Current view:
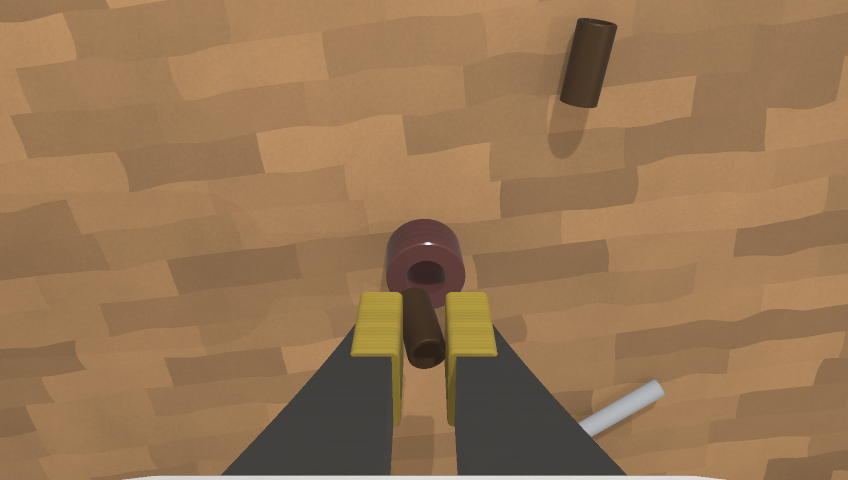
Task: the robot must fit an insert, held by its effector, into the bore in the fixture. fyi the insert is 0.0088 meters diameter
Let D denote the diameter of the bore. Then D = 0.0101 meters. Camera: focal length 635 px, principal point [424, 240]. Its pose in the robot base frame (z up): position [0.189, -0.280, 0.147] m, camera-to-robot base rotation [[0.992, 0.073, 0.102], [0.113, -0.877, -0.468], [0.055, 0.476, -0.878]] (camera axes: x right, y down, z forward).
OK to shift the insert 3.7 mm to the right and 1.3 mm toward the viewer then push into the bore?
Not yet. Swing the insert's tail end 8° to the left and 6° toward the viewer, pivoting on its tip. Then make that move, and guide it straight in.
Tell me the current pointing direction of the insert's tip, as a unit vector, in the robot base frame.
[-0.15, 0.08, -0.99]
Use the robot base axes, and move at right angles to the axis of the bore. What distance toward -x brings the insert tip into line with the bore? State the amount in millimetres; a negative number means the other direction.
-3.4
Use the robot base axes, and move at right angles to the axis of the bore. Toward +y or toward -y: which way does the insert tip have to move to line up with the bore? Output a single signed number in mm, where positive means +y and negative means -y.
2.0
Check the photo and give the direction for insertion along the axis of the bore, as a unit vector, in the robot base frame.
[0.00, 0.00, -1.00]
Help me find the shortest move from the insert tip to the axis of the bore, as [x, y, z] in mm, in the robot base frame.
[3.4, 2.0, 0.0]
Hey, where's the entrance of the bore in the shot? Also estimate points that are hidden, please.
[426, 278]
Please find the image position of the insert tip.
[412, 302]
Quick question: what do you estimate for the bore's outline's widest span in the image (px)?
41 px
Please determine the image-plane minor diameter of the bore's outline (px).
34 px
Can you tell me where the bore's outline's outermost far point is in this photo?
[427, 295]
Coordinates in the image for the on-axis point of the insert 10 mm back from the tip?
[420, 330]
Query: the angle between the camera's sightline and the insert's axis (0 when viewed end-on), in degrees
41°
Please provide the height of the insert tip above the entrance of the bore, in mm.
8.0 mm
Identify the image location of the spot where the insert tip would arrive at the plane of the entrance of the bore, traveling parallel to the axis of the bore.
[411, 284]
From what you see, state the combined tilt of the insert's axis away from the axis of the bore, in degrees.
10°
